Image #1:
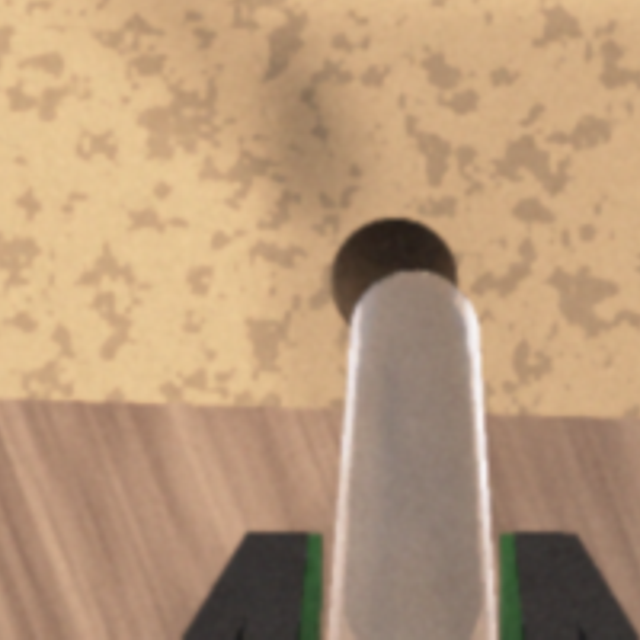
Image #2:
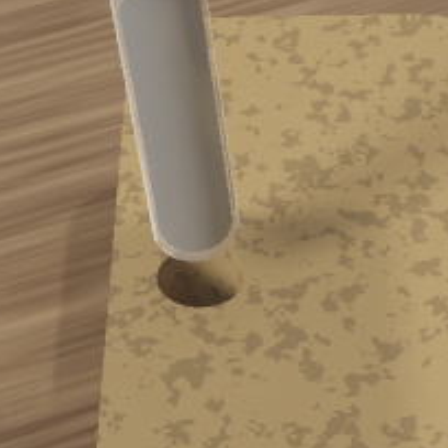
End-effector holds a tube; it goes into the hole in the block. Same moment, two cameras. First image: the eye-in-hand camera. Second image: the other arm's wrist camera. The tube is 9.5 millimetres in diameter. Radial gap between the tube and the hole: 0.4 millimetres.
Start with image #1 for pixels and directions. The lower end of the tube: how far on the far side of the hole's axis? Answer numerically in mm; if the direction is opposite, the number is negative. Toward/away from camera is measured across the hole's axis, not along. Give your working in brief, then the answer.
Image #1: leading end at (414, 326), hole at (394, 281)
Image #2: leading end at (197, 235), hole at (201, 276)
Let g be the gap along the axis, d the offset away from image #1's camera, and s the offset to the right in image #1
s ≈ 1.6 mm
In image #1 it looks 3.1 mm out along the axis: 0.42 g + 0.91 d - 0.01 s = 3.1
In image #2 it looks 4.5 mm out along the axis: 0.74 g + 0.04 d - 0.67 s = 4.5
Solving: g = 7.5 mm, d = -0.1 mm
Answer: -0.1

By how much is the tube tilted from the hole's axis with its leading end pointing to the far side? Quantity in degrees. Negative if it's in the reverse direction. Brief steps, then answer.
If it were straight, the tube would be seen about 26° from end-on
It's seen about 29° from end-on
Its rear end leans 29 - 26 = 3° to the far side, so its leading end points to the near side
Answer: -3
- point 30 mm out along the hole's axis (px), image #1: (389, 501)
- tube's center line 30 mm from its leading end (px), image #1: (412, 607)
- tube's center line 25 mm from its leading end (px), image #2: (166, 44)
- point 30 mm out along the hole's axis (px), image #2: (183, 54)
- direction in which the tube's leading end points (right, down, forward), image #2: [0.07, 0.63, 0.77]
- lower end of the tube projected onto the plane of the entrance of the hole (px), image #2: (201, 285)
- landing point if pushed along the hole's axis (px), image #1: (414, 280)

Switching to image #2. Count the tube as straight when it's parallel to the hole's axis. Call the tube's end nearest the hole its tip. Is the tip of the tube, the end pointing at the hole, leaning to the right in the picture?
Yes

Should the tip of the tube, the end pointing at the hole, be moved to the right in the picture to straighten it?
No
